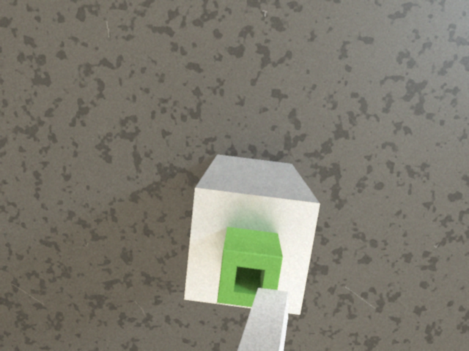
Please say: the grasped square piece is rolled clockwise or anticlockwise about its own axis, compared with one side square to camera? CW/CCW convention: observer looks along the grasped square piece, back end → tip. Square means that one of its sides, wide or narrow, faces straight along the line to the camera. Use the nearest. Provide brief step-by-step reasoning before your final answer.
Across its tip, its midline runs from (258, 301) to (287, 305)
Square to the camera, that would run from (258, 298) to (287, 307)
So it's rolled about 10° anticlockwise
=> Anticlockwise
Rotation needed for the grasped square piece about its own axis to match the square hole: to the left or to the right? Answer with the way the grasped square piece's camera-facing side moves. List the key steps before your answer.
Across its tip, its midline runs from (258, 301) to (287, 305)
Matched to the square hole, that would run from (258, 299) to (287, 306)
So it's rolled about 7° to the left
=> Right
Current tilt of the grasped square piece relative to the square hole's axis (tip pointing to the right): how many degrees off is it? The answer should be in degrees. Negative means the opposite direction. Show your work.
Tip at (272, 303)
10 mm back along its center line: (268, 323)
If it were straight, that would be at (275, 325)
The difference has a component of 7.1 px to the left
At about 3.87 px/mm, that's 7.1 / 3.87 = 1.8 mm
Its back end leans asin(1.8 / 10) = 10° that way, so its tip points to the right
=> 10
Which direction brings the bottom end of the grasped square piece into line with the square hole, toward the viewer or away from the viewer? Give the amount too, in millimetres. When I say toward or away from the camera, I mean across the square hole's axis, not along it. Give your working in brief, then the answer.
Tip at (272, 303), square hole at (249, 281)
Gap along the axis ≈ 10.5 mm
Pushed straight in, it lands at (270, 284)
Its miss has a component of 3.9 px away from the viewer
Scale that way ≈ 2.86 px/mm
Offset = 3.9 / 2.86 = 1.4 mm
=> Toward, 1.4 mm
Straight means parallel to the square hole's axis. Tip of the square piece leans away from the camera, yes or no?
Yes
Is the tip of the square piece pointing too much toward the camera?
No
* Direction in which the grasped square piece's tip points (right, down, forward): [0.22, -0.17, 0.96]
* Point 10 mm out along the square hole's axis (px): (249, 298)
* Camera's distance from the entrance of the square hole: 11.2 cm
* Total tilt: 11 degrees
